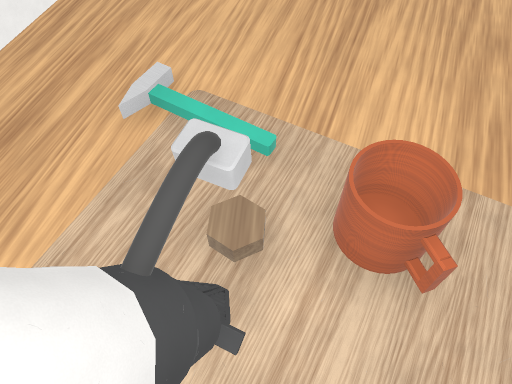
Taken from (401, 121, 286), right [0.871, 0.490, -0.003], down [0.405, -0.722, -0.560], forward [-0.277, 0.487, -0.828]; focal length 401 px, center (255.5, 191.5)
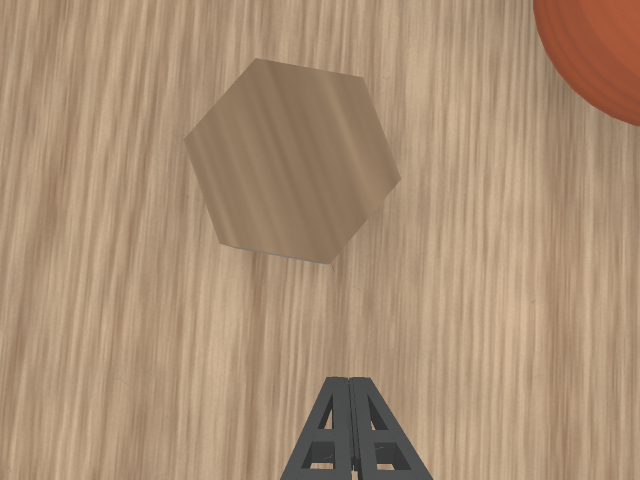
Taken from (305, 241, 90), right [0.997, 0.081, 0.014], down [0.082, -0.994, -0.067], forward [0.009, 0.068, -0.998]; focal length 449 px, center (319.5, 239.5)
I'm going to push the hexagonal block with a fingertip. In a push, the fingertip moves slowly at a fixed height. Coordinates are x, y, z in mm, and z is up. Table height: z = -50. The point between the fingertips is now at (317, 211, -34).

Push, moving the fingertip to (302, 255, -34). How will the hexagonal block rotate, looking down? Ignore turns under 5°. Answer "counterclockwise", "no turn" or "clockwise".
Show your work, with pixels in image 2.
The push goes from (347, 383) to (306, 219).
In image 2, it goes mostly up.
The center of mass is at (294, 169).
The push's line passes through the center of mass.
Pushing up, through the center of mass, slides it with almost no turn.
Answer: no turn

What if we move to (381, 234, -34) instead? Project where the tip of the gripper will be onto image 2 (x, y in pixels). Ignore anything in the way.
(585, 318)

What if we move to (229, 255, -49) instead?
(70, 203)

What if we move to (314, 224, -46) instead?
(338, 327)
